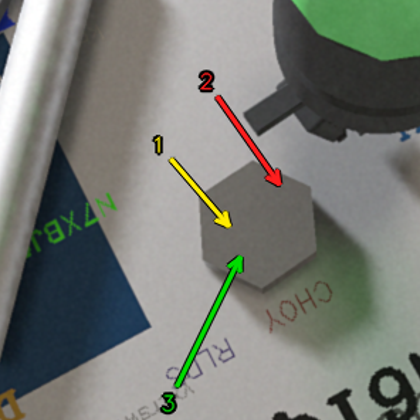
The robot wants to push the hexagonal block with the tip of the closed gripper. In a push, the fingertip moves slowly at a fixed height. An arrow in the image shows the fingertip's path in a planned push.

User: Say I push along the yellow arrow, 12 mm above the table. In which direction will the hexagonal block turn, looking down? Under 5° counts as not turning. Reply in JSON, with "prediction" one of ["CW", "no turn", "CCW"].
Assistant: {"prediction": "CCW"}
